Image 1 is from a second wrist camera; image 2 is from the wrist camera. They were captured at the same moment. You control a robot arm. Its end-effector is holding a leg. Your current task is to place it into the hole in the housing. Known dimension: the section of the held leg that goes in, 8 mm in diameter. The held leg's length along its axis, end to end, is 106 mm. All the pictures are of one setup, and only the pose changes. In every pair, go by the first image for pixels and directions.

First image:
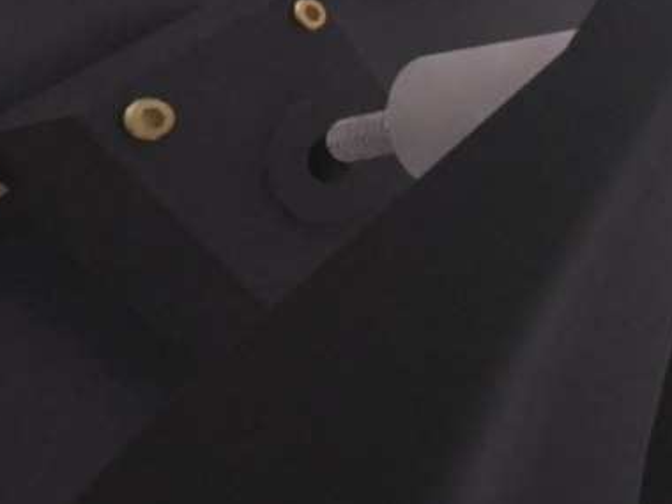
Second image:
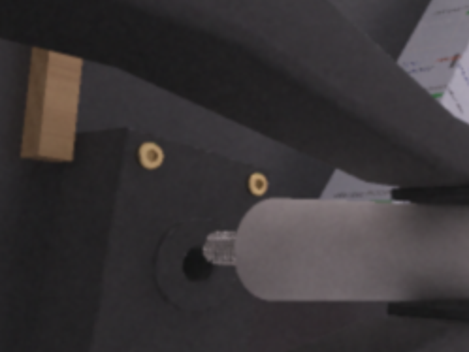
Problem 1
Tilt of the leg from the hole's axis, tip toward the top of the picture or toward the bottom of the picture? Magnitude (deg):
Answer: 0°
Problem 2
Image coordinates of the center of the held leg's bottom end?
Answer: (345, 140)

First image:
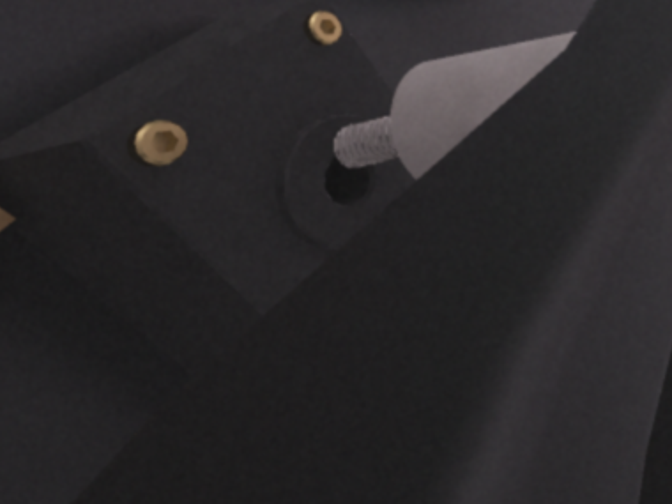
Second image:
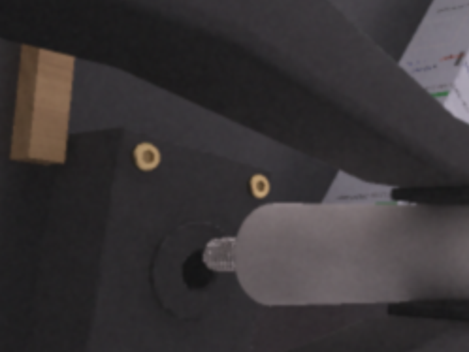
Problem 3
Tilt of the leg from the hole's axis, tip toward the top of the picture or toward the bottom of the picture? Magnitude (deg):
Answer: 1° down
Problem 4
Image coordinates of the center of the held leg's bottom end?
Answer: (352, 146)

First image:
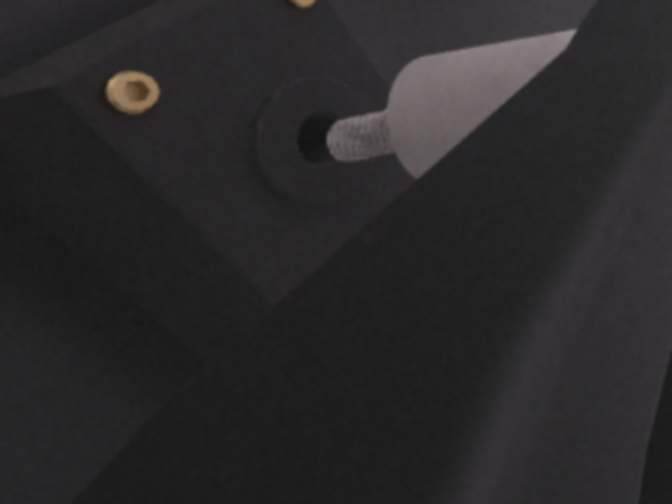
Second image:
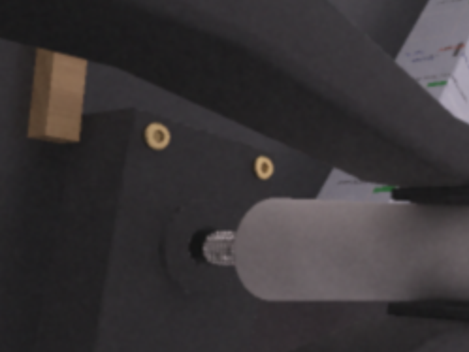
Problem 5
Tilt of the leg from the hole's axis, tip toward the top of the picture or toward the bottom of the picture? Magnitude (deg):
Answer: 0°
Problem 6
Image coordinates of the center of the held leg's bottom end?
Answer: (345, 140)
